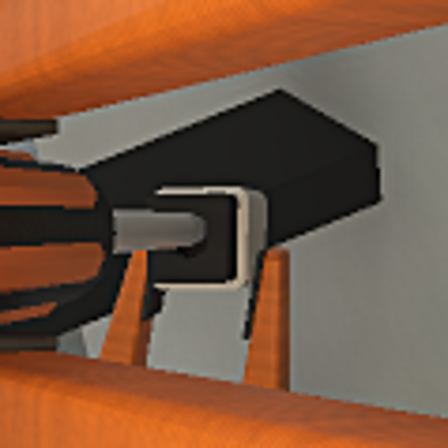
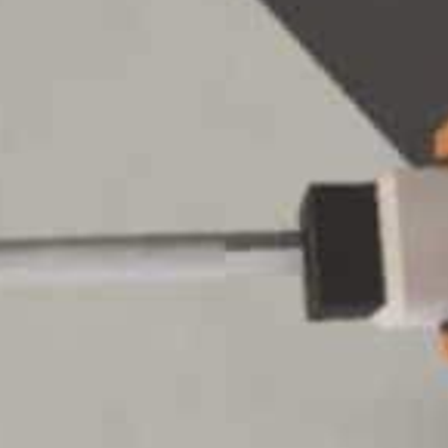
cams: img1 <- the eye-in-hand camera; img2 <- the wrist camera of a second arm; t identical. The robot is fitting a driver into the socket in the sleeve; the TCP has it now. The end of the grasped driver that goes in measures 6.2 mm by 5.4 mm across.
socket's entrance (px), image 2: (306, 256)
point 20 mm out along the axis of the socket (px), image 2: (142, 263)
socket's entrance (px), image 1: (186, 238)
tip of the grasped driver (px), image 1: (190, 229)
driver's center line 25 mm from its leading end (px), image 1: (156, 230)
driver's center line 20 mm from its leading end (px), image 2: (140, 259)
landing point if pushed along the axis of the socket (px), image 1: (190, 229)
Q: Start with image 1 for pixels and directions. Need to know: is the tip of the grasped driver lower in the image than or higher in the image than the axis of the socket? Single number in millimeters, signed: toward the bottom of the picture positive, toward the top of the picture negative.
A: -1.7
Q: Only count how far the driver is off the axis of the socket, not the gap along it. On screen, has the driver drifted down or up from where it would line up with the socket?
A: Up
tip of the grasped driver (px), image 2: (303, 253)
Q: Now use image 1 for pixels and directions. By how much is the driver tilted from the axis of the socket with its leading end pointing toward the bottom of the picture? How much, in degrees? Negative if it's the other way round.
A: -1.1
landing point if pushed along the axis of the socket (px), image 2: (305, 253)
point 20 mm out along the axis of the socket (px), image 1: (159, 238)
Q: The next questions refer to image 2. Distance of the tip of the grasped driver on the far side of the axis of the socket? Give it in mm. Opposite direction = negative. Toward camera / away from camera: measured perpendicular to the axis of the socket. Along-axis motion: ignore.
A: 1.8
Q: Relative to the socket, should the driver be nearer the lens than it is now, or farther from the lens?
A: Nearer
